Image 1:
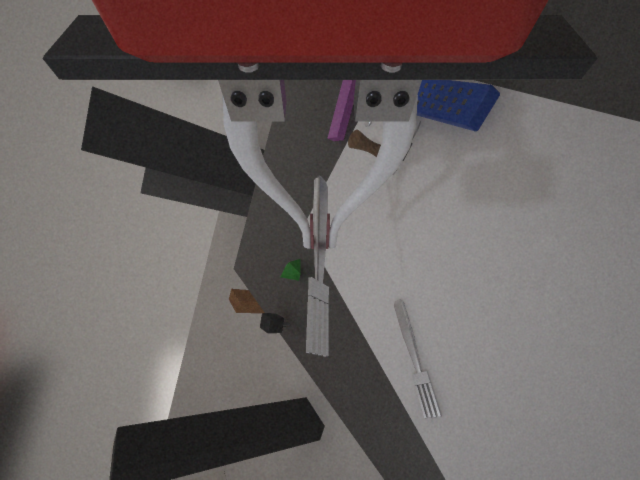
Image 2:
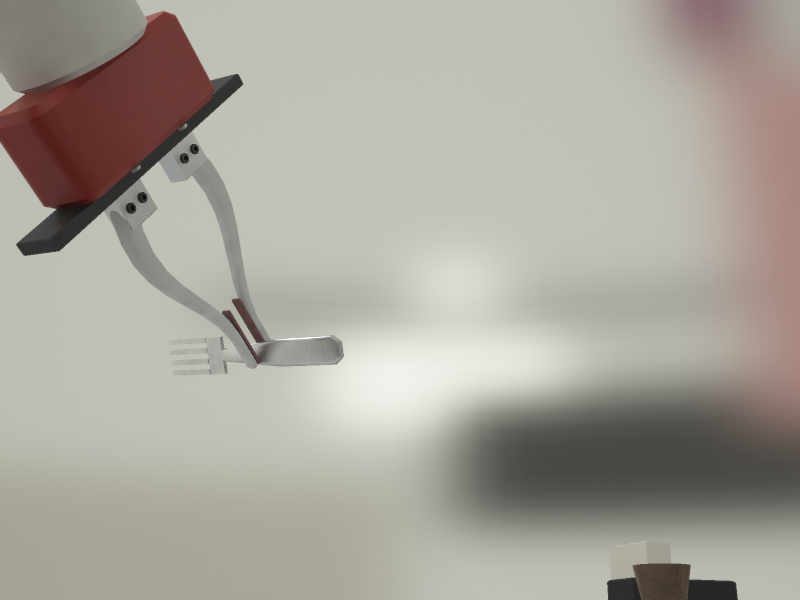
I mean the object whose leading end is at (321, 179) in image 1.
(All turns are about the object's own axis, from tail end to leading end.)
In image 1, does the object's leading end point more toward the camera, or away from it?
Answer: Away

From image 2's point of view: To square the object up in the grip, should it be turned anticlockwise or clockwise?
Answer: Anticlockwise

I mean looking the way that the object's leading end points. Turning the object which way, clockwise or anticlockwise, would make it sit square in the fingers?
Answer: Clockwise
